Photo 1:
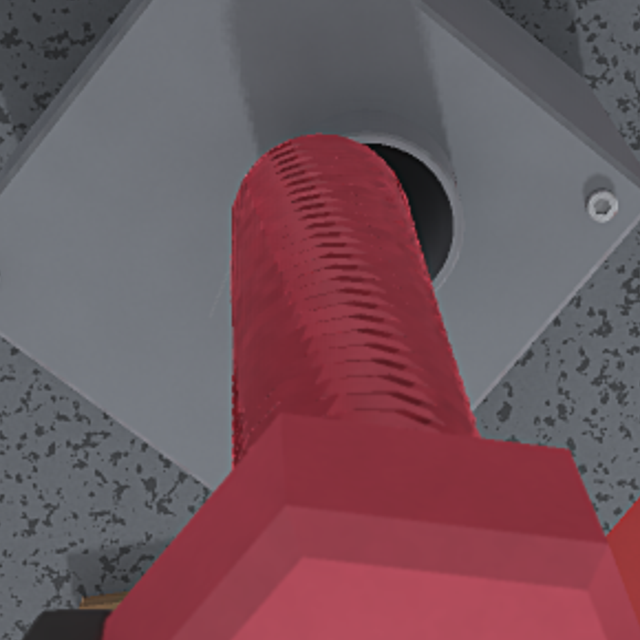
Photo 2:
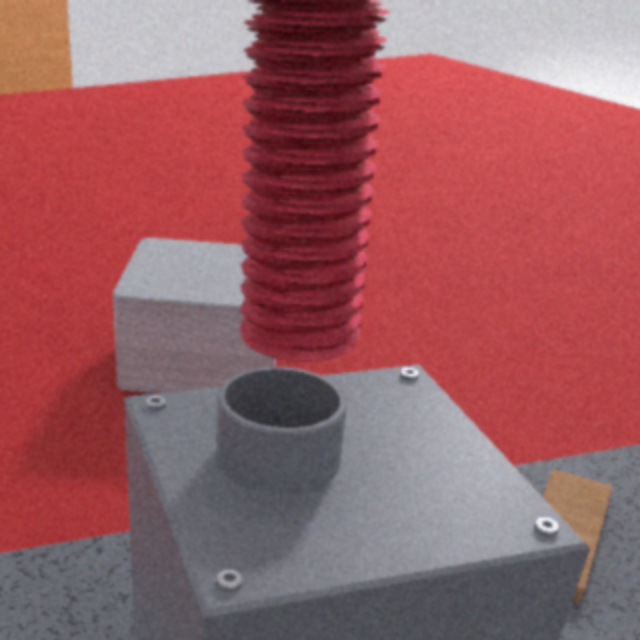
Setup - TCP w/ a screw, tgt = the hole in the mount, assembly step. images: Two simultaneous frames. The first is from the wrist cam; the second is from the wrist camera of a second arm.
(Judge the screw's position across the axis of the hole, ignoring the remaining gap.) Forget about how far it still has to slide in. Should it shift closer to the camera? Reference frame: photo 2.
No

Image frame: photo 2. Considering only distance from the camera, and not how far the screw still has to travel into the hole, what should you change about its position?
Move it farther from the camera

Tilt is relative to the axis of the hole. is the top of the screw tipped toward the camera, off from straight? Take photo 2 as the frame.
no

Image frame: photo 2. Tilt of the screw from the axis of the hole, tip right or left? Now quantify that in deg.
right, 2 deg
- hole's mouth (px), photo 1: (367, 227)
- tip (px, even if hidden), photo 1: (319, 216)
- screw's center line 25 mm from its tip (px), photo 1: (330, 285)
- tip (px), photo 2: (299, 337)
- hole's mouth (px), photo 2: (282, 397)
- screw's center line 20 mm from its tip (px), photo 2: (305, 214)
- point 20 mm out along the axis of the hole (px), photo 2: (290, 292)
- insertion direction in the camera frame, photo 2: [-0.04, 0.81, 0.58]
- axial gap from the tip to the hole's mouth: 15.6 mm
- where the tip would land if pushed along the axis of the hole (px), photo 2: (292, 419)
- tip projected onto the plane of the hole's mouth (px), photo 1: (320, 183)
